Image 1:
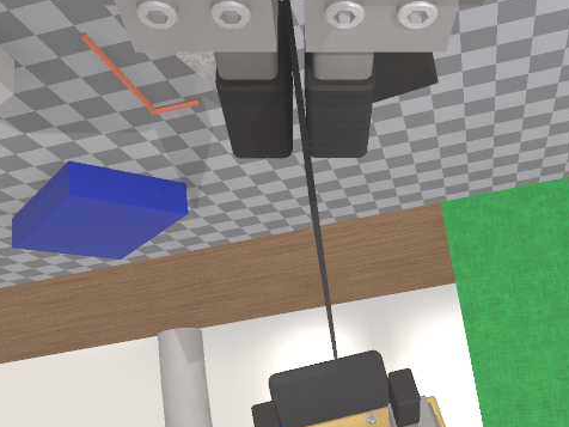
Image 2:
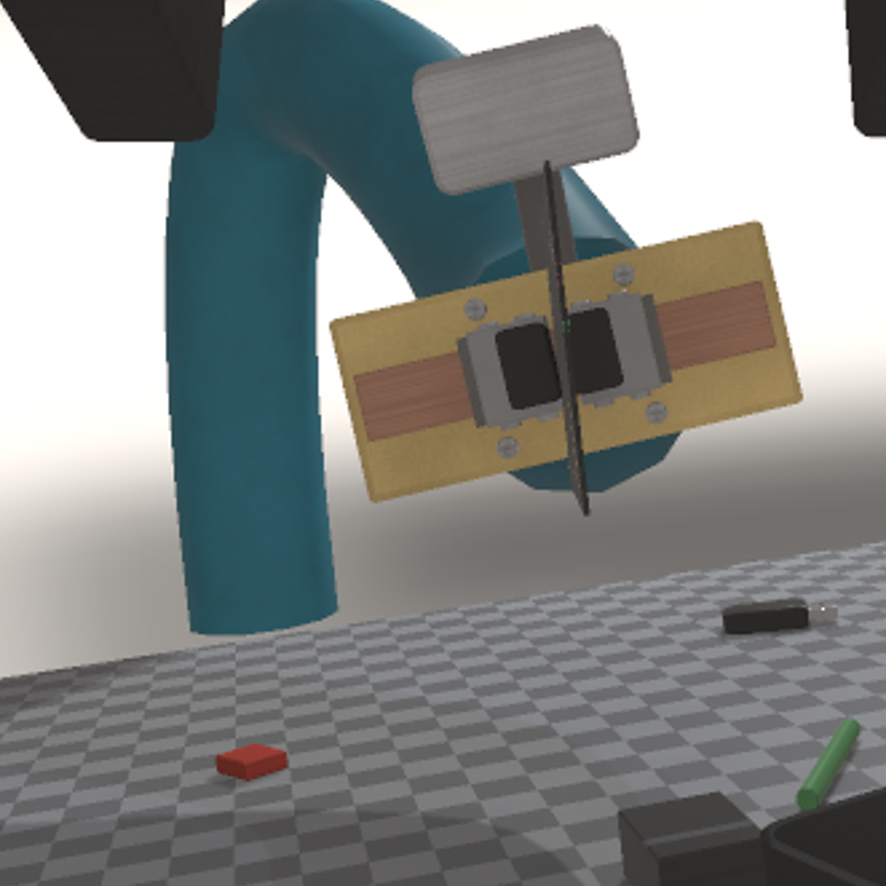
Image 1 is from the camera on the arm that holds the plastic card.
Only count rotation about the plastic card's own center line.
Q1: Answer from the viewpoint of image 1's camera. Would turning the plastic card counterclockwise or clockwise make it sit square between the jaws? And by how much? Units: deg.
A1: Clockwise, 7 degrees

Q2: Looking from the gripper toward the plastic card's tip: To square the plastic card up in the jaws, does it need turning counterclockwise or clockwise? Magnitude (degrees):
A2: Clockwise, 7 degrees

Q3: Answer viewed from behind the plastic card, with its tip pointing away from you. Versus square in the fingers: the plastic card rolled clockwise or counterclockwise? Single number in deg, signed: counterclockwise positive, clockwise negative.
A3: 7

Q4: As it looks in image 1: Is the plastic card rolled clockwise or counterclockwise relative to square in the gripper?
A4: Counterclockwise

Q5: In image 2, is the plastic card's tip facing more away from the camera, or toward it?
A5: Toward
